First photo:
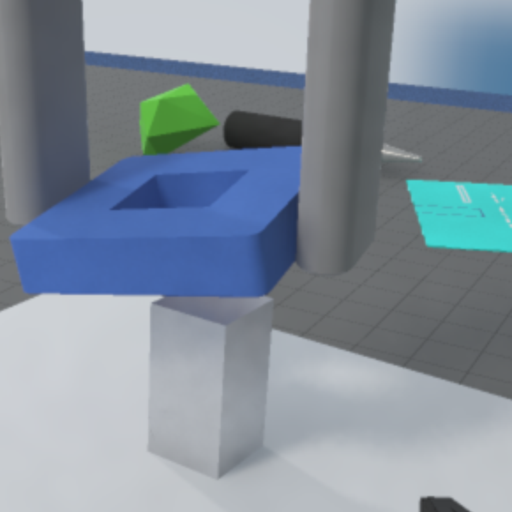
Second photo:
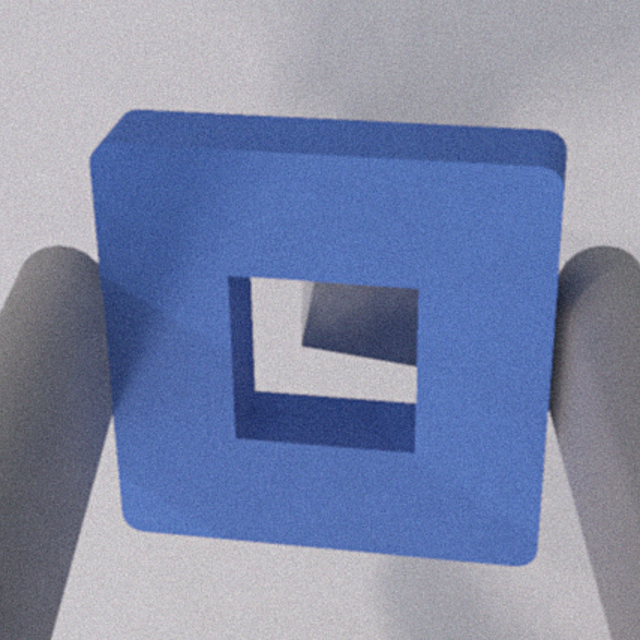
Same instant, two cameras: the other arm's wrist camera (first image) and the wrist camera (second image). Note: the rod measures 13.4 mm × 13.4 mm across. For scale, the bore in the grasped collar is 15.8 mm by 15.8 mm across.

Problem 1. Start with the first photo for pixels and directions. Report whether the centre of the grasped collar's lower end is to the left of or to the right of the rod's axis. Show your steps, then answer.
Leading end at [190, 243], rod at [212, 300]
Gap along the axis ≈ 8.2 mm
Pushed straight on, it lands at [188, 294]
Its miss has a component of 24.4 px left
Scale that way ≈ 6.6 px/mm
Offset = 24.4 / 6.6 = 3.7 mm
Final answer: Left

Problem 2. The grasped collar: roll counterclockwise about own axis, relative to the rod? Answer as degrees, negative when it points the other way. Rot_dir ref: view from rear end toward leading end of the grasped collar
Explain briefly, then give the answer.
Across its leading end, its midline runs from [82, 244] to [312, 241]
Matched to the rod, that would run from [95, 236] to [301, 251]
So it's rolled about 11° counterclockwise
Final answer: 11

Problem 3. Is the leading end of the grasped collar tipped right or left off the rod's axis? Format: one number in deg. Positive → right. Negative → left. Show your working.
Leading end at [190, 243]
10 mm back along its center line: [178, 179]
If it were straight, that would be at [192, 178]
The difference has a component of 13.8 px left
At about 6.87 px/mm, that's 13.8 / 6.87 = 2.0 mm
Its rear end leans asin(2.0 / 10) = 12° that way, so its leading end points right
Final answer: 12

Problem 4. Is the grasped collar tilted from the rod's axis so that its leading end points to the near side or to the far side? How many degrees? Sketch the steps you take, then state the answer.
Leading end at [190, 243]
10 mm back along its center line: [178, 179]
If it were straight, that would be at [192, 178]
The difference has a component of 0.4 px to the near side
At about 1.79 px/mm, that's 0.4 / 1.79 = 0.2 mm
Its rear end leans asin(0.2 / 10) = 1° that way, so its leading end points to the far side
Final answer: Far side, 1°

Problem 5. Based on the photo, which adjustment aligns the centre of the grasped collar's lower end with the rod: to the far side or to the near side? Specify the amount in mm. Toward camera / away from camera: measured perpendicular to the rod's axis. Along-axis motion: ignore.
Near side, 2.3 mm

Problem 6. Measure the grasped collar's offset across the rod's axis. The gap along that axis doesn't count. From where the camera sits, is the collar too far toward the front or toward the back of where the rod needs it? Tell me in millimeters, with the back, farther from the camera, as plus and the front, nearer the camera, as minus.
+2.3 mm
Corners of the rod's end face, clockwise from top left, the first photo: [150, 303], [201, 278], [273, 298], [225, 325]
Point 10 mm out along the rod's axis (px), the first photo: [215, 237]
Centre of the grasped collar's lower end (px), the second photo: [339, 320]
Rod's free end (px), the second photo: [383, 294]
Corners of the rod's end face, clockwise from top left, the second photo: [327, 215], [468, 241], [437, 370], [300, 346]
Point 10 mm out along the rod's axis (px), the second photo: [388, 335]
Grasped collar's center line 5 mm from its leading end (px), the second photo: [330, 347]
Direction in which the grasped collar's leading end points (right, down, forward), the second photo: [0.17, -0.49, 0.86]
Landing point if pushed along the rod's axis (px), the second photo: [338, 288]

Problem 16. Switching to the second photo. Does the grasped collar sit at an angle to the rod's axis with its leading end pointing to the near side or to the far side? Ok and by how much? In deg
Near side, 5°

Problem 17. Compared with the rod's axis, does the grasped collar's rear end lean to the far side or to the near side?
Far side
